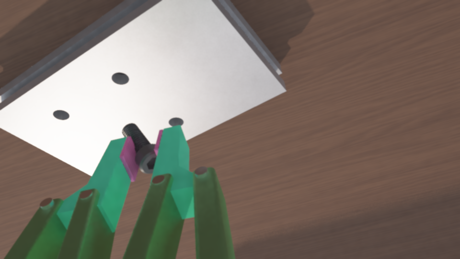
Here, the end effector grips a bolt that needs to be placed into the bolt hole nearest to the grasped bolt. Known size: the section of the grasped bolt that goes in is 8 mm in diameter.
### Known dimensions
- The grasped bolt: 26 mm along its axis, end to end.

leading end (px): (129, 129)
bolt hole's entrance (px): (120, 78)
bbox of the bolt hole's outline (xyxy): [111, 72, 129, 84]
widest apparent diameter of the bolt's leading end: 17 px
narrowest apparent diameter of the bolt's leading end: 12 px
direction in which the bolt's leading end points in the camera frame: [-0.55, -0.54, 0.63]
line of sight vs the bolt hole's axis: 44°
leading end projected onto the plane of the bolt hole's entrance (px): (133, 80)
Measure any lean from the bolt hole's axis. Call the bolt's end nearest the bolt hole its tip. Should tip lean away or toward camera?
toward
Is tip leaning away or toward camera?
away
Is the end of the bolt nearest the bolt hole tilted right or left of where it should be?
left
